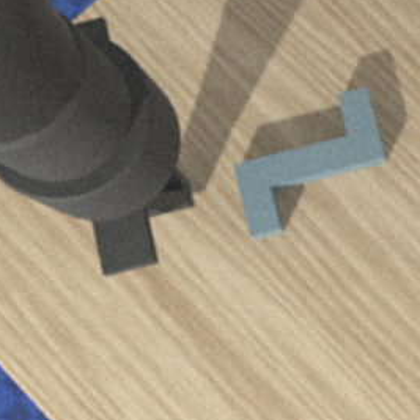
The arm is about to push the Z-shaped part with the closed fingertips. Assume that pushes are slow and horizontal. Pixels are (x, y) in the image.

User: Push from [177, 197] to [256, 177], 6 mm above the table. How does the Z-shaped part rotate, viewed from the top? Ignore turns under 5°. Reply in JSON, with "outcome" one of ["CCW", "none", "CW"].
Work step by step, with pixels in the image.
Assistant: In the image, it goes mostly right.
The center of mass is at [310, 163].
The push's line passes through the center of mass.
Pushing right, through the center of mass, slides it with almost no turn.
Answer: {"outcome": "none"}
